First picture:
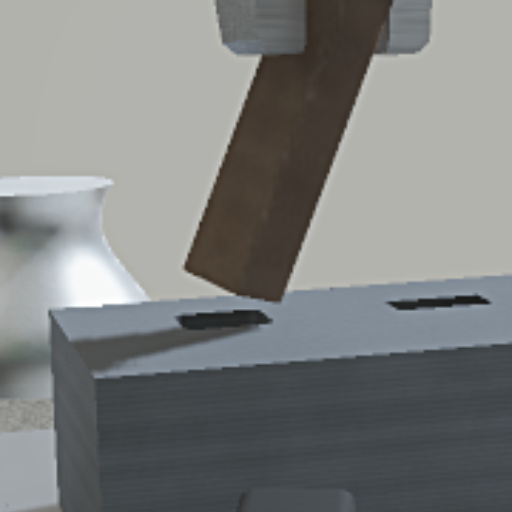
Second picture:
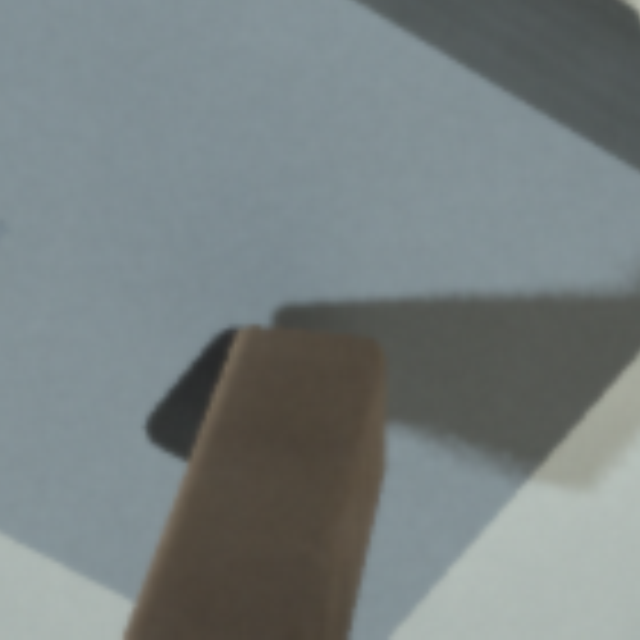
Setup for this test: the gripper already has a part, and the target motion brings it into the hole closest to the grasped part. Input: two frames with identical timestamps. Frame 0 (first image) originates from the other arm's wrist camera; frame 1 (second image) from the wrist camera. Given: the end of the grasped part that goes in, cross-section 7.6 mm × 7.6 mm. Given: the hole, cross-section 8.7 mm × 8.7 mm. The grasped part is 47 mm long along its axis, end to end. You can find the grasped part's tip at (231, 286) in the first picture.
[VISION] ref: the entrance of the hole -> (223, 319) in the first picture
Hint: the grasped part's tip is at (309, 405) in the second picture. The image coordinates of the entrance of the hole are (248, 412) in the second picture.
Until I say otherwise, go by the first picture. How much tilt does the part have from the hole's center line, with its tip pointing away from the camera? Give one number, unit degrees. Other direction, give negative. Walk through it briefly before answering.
If it were straight, the part would be seen about 81° from end-on
It's seen about 83° from end-on
Its rear end leans 83 - 81 = 2° further from the camera, so its tip points nearer to the camera
Answer: -2

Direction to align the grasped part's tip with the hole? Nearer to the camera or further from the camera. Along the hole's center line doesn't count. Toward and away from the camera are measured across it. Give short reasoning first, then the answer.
The first picture: tip at (231, 286), hole at (223, 319)
The second picture: tip at (309, 405), hole at (248, 412)
Let g be the gap along the axis, d the offset away from the first picture's camera, and s the offset to the right in the first picture
s ≈ 1.0 mm
In the first picture it looks 3.1 mm out along the axis: 0.98 g + 0.18 d = 3.1
In the second picture it looks 3.1 mm across the axis (right is positive): -0.81 d - 0.59 s = 3.1
Solving: g = 4.0 mm, d = -4.6 mm
Answer: Further

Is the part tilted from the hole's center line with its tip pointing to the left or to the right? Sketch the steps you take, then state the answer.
Tip at (231, 286)
20 mm back along its center line: (304, 89)
If it were straight, that would be at (223, 76)
The difference has a component of 80.5 px to the right
At about 10.62 px/mm, that's 80.5 / 10.62 = 7.6 mm
Its rear end leans asin(7.6 / 20) = 22° that way, so its tip points to the left
Answer: Left

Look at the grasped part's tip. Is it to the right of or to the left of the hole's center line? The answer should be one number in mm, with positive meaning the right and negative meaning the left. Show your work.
Tip at (231, 286), hole at (223, 319)
Gap along the axis ≈ 4.0 mm
Pushed straight in, it lands at (233, 327)
Its miss has a component of 10.1 px to the right
Scale that way ≈ 10.41 px/mm
Offset = 10.1 / 10.41 = 1.0 mm
Answer: 1.0
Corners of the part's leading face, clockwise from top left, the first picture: (178, 267), (229, 277), (285, 304), (234, 295)
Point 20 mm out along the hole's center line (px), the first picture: (215, 115)
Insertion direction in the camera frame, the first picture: [0.02, 0.99, 0.13]
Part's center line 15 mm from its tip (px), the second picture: (261, 568)
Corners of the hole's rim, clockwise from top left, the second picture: (230, 316), (363, 391), (265, 505), (132, 433)
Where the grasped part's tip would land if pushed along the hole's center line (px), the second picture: (299, 348)
